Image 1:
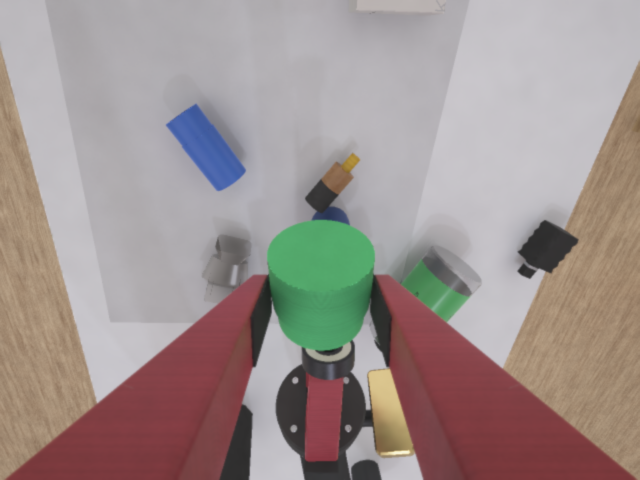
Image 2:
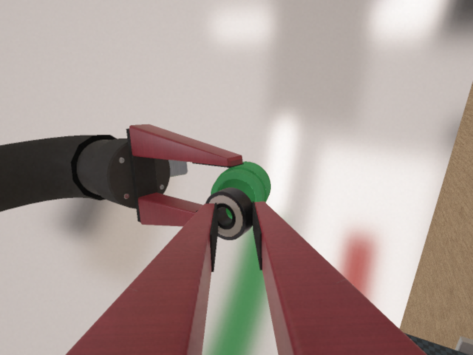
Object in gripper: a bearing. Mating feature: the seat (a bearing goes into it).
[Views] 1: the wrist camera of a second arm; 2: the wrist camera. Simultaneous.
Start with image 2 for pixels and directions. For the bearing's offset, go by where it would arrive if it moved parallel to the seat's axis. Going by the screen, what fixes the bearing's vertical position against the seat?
Bring it lower

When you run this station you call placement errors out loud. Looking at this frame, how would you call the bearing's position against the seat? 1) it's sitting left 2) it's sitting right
2

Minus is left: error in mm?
7.6 mm

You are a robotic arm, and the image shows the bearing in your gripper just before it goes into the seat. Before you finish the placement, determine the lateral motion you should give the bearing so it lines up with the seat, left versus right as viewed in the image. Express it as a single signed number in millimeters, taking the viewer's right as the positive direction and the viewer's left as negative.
-7.6 mm

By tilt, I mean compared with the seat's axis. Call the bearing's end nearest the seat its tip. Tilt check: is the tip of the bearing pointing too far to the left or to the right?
right

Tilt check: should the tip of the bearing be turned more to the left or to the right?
left

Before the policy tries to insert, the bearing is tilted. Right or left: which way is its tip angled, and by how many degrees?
Right, 17 degrees
